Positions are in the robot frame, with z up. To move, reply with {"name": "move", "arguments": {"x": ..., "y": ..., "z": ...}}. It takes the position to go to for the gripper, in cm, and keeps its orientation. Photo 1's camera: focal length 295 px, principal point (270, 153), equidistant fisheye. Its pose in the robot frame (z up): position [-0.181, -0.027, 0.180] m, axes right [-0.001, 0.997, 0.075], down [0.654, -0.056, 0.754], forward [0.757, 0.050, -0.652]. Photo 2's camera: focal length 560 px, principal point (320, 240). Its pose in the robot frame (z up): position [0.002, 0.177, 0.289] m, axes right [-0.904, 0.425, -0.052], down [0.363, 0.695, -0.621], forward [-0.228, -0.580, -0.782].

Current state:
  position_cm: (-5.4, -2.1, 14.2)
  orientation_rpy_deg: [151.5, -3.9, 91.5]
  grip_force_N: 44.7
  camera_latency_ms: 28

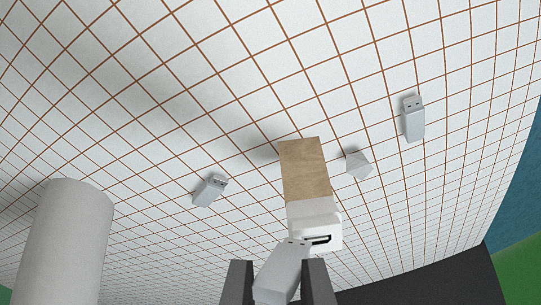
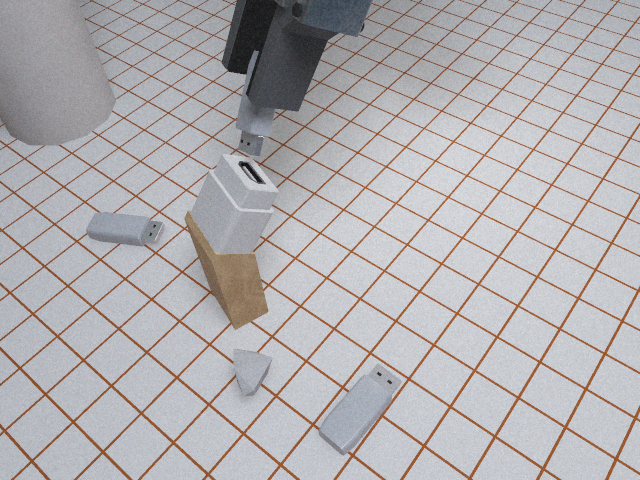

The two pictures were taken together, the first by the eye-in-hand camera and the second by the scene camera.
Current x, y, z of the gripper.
(-5.4, -2.1, 14.2)
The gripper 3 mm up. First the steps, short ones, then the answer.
Now at (-5.4, -2.1, 14.2)
Move by (0.0, 0.0, 0.3)
x: -5.4 + 0.0 = -5.4
y: -2.1 + 0.0 = -2.1
z: 14.2 + 0.3 = 14.5
So: {"name": "move", "arguments": {"x": -5.4, "y": -2.1, "z": 14.5}}
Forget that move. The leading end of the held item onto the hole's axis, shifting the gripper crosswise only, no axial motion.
{"name": "move", "arguments": {"x": -5.3, "y": -1.0, "z": 14.3}}
